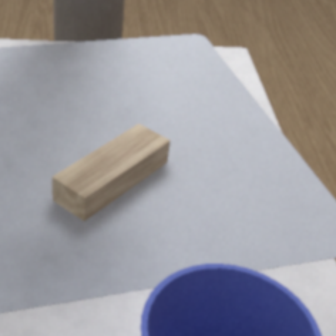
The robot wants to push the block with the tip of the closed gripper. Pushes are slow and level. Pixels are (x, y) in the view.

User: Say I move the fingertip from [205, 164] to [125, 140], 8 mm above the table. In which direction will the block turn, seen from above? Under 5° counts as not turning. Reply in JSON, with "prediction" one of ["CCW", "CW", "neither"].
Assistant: {"prediction": "CCW"}
